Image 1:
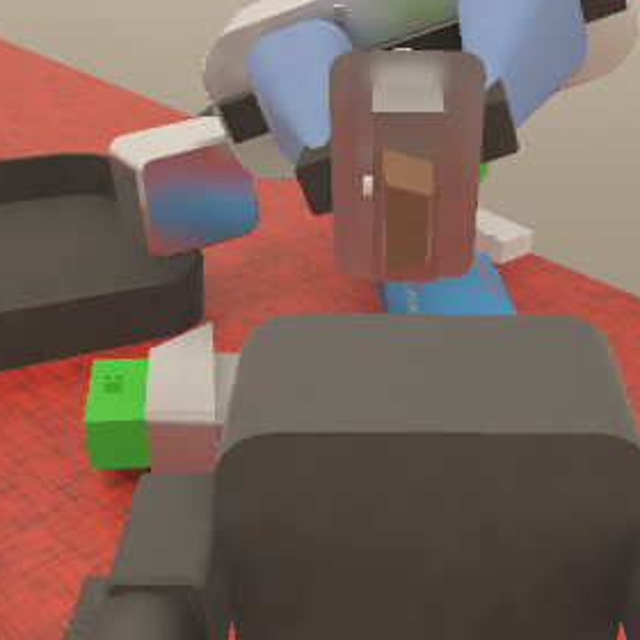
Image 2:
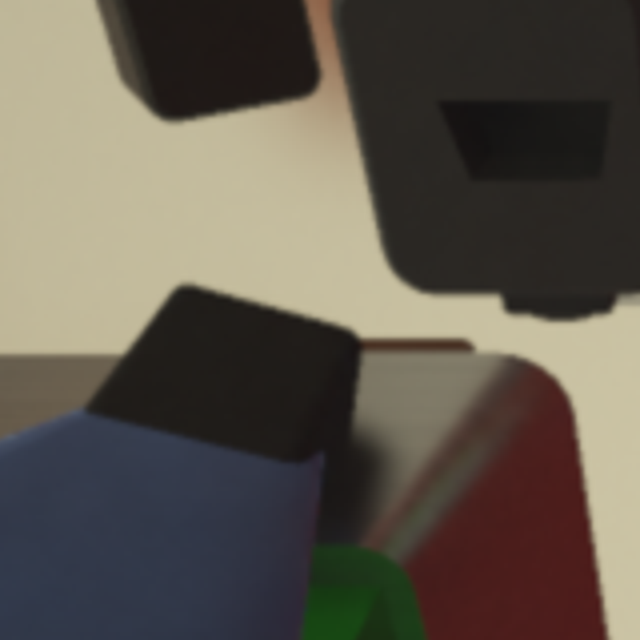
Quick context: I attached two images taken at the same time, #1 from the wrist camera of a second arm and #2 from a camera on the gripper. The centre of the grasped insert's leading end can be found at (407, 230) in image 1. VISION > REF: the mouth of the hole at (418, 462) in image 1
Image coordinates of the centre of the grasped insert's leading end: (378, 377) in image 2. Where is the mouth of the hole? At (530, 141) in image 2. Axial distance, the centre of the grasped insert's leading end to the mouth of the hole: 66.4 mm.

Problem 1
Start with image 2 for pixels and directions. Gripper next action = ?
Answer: It's lined up and straight, so slide it straight in.
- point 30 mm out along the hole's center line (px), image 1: (412, 335)
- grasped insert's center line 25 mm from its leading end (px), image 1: (405, 175)
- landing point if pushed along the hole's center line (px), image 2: (532, 141)
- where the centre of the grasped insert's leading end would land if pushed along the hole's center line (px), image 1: (418, 463)
